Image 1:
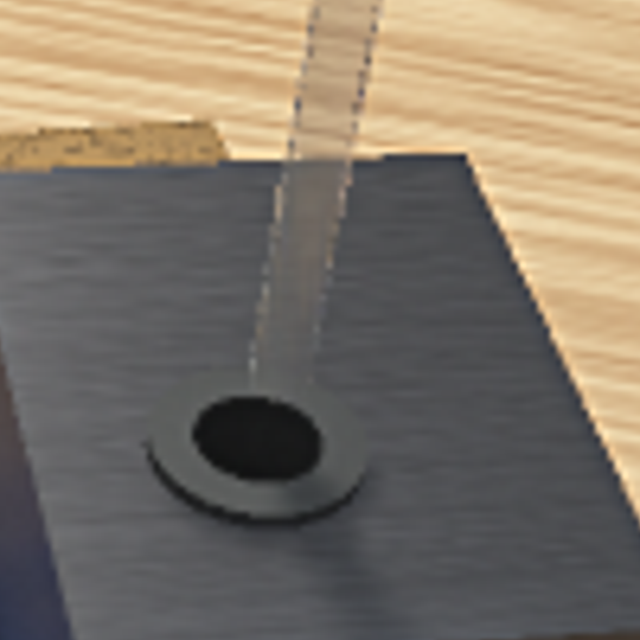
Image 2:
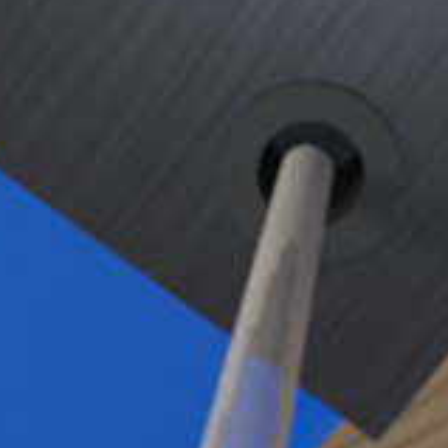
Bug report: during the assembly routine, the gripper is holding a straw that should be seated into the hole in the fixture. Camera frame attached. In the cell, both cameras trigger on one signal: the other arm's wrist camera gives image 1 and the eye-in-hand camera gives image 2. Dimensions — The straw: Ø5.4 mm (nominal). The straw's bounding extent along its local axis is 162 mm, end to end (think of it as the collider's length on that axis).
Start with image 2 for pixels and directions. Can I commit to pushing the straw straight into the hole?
Yes. It's lined up and straight, so push it straight in.
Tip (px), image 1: [278, 381]
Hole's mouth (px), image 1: [258, 438]
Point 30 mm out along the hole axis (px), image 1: [314, 160]
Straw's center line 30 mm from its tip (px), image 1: [331, 88]
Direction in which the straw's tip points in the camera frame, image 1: [-0.06, 0.66, 0.75]
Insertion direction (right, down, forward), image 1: [-0.07, 0.65, 0.76]
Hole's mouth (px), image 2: [310, 175]
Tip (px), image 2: [307, 170]
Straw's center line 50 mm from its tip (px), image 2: [278, 299]
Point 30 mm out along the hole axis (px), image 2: [302, 243]
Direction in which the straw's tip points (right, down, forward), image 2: [-0.01, -0.38, 0.92]
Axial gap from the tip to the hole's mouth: 5.7 mm
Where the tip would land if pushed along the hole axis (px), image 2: [308, 159]
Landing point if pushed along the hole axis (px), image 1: [268, 429]
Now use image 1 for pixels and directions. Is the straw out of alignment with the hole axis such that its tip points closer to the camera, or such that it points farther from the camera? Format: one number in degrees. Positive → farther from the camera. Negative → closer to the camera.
-0.6
